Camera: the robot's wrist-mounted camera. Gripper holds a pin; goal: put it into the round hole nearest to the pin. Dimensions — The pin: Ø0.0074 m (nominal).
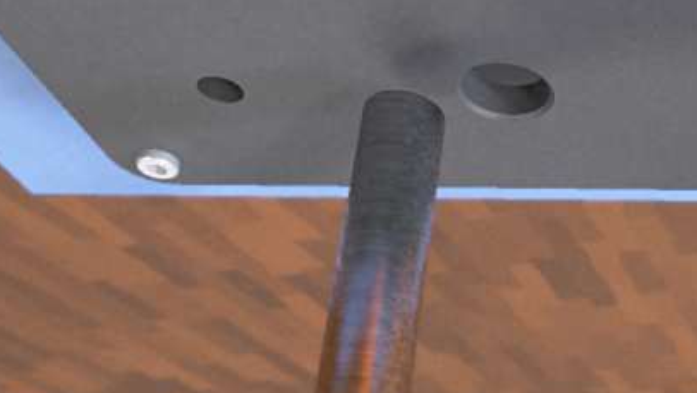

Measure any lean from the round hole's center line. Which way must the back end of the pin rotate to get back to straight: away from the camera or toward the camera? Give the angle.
Away from the camera, 4.4°

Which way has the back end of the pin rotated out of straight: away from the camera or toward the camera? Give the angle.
Toward the camera, 4.4°

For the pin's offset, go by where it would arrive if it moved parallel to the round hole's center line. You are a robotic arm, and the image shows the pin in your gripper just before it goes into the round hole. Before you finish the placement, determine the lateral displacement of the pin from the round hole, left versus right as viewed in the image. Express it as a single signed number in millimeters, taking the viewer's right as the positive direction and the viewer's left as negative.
-8.9 mm

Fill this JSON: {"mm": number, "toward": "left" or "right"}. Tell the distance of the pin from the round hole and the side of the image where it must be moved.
{"mm": 8.9, "toward": "right"}

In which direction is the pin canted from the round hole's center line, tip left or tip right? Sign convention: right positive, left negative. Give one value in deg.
1.3

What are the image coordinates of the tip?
(404, 116)

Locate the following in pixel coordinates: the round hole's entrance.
(505, 93)

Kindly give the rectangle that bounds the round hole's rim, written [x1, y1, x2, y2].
[460, 66, 549, 118]

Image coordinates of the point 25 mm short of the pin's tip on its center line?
(368, 360)

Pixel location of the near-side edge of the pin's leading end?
(405, 90)

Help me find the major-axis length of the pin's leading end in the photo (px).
84 px

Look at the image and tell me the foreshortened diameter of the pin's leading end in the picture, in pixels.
49 px

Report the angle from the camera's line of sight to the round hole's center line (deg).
55.2°

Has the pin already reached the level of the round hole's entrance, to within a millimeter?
no

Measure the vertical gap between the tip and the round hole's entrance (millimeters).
4.4 mm

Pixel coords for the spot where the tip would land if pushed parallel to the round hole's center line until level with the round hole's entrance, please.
(409, 76)
